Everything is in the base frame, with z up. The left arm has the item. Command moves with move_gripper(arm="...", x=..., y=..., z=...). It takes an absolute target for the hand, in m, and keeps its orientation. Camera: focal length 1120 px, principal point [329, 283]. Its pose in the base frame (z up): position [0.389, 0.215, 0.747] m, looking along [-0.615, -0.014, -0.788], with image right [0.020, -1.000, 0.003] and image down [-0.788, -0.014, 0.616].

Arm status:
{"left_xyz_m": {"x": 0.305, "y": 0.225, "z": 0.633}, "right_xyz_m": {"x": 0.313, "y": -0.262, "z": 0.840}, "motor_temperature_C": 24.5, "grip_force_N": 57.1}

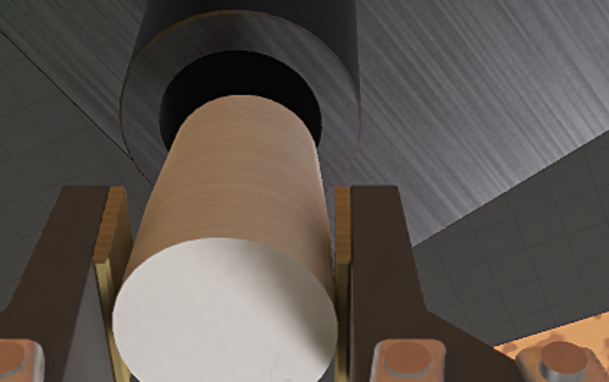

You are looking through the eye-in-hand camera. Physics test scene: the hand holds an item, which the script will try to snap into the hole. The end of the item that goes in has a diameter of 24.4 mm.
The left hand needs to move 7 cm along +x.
move_gripper(arm="left", x=0.375, y=0.225, z=0.633)
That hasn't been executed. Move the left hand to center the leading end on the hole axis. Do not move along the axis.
move_gripper(arm="left", x=0.305, y=0.226, z=0.633)
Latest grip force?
57.1 N
